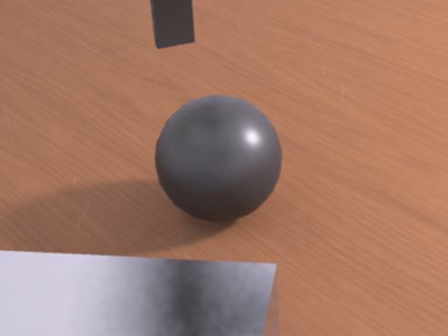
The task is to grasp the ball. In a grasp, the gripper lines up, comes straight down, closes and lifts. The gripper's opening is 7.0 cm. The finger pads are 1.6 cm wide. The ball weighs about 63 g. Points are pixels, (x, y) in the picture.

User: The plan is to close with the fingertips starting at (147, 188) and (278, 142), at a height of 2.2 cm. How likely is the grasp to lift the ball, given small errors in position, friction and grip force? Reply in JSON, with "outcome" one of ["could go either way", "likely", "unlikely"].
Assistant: {"outcome": "likely"}
